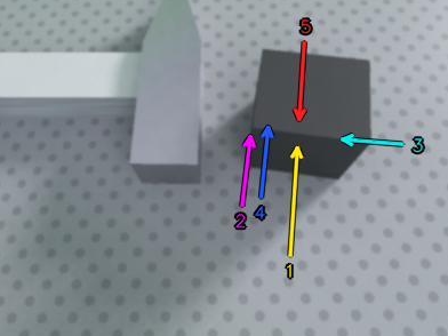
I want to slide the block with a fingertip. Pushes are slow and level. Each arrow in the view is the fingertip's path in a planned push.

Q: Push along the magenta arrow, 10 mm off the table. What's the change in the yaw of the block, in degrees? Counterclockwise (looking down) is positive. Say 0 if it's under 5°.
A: -30
